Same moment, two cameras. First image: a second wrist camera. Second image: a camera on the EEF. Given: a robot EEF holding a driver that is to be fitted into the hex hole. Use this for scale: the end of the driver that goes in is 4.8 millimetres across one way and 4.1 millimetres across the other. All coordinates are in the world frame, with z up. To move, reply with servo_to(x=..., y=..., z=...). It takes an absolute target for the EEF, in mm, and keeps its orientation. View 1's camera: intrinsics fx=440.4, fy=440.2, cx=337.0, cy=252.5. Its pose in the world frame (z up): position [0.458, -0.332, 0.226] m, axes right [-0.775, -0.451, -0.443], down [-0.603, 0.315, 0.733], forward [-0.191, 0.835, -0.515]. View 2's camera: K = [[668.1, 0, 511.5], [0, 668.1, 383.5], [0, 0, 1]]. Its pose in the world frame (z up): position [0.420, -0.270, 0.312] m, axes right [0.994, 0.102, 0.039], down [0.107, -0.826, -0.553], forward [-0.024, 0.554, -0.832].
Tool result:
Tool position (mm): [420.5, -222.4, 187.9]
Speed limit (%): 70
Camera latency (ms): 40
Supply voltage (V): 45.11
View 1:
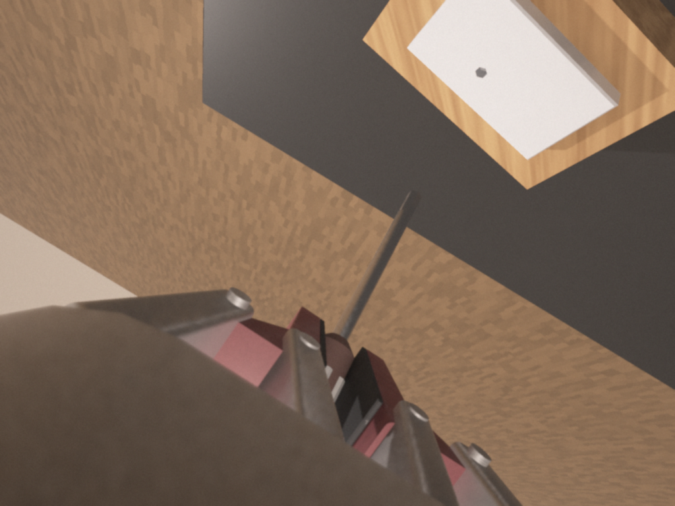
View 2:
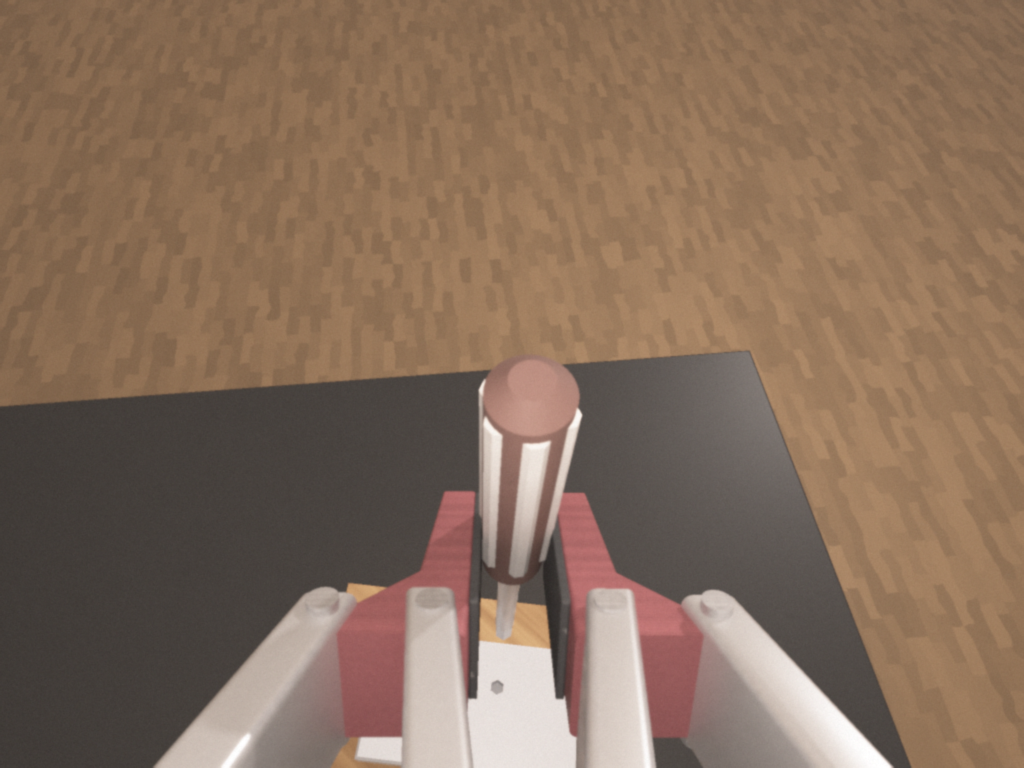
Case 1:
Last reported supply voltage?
45.11 V
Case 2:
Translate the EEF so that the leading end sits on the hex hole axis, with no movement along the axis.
servo_to(x=420.5, y=-224.1, z=187.9)
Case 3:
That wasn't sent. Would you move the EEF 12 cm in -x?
servo_to(x=300.5, y=-222.4, z=187.9)
